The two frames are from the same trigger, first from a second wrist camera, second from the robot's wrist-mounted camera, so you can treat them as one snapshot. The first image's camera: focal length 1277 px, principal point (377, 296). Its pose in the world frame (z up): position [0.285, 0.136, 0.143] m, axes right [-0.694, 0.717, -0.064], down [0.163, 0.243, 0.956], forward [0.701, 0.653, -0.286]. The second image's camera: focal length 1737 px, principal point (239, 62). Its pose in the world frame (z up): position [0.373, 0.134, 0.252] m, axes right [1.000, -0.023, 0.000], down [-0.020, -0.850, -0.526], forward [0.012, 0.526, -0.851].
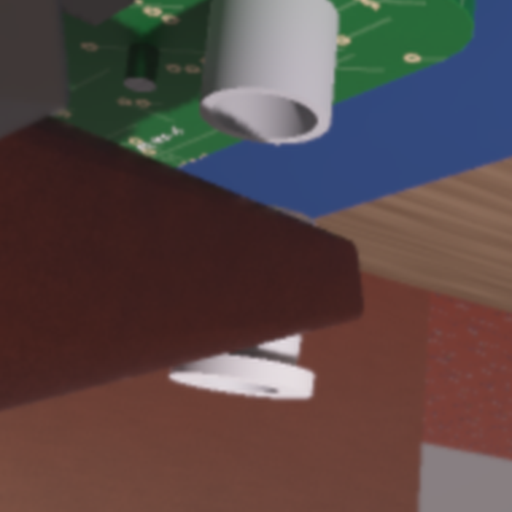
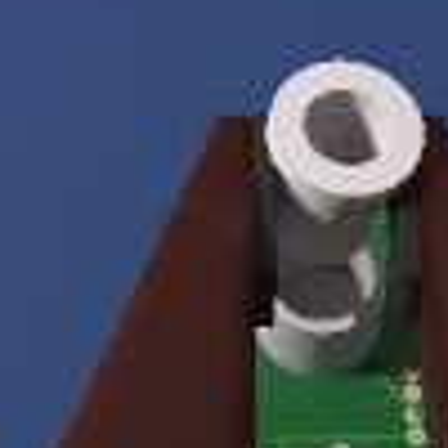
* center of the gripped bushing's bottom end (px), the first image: (264, 217)
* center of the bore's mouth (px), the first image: (264, 116)
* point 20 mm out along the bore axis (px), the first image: (246, 301)
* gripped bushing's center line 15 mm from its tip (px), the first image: (243, 363)
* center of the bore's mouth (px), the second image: (321, 271)
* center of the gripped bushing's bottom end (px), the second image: (318, 217)
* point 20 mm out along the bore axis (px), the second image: (330, 180)
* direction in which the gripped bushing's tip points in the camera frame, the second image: [-0.11, 0.54, 0.83]
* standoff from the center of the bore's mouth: 11 mm
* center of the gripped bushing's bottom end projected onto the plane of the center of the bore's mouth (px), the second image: (314, 265)
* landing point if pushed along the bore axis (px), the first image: (274, 117)
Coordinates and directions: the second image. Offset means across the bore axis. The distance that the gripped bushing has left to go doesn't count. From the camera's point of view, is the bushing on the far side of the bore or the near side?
The far side
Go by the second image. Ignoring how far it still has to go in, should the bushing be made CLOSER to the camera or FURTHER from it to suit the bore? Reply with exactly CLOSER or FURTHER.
CLOSER
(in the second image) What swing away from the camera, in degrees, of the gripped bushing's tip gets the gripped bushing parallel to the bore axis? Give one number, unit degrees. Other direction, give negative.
2.2
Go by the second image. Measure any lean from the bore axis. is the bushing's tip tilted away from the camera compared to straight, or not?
no
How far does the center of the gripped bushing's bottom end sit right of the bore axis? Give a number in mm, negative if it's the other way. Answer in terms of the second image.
-1
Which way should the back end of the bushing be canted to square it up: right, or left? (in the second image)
It should be canted left.
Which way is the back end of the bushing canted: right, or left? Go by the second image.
It's canted right.
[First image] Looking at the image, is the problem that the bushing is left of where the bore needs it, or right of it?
It's right of it.
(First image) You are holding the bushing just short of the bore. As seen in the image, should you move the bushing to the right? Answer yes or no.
No
